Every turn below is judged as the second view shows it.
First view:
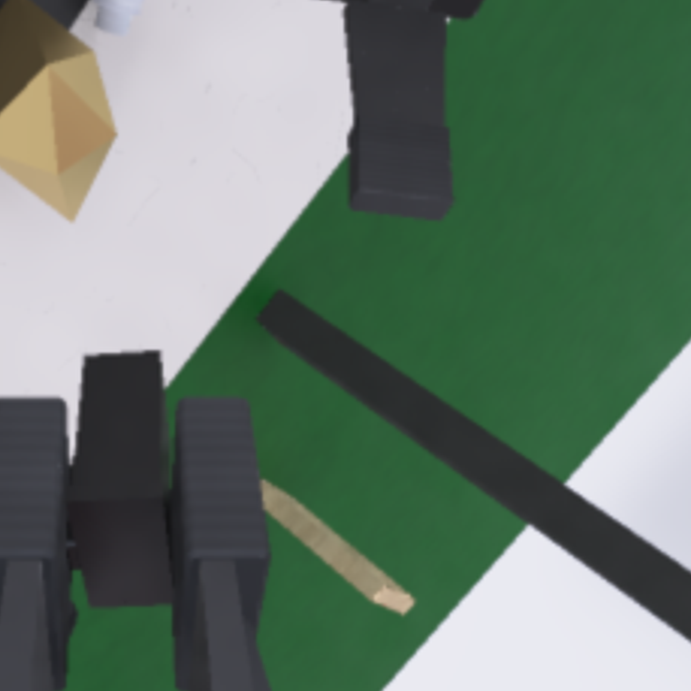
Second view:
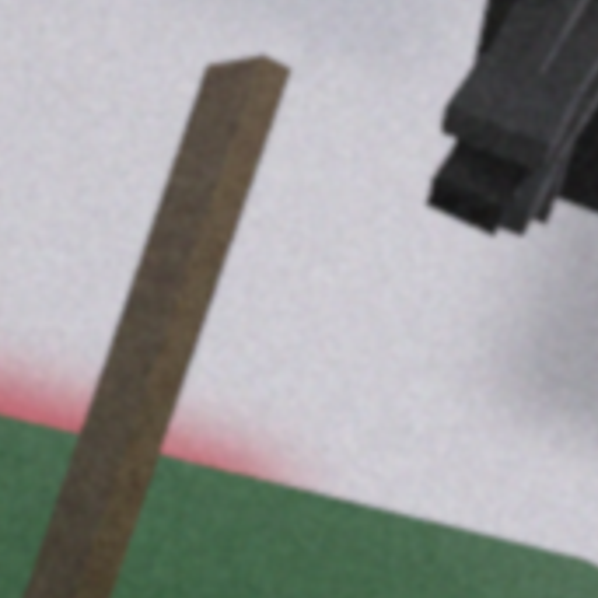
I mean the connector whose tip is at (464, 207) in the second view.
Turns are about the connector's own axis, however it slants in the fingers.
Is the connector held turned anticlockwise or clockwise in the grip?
Clockwise

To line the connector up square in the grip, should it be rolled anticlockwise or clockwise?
Anticlockwise

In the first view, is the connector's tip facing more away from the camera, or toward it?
Away
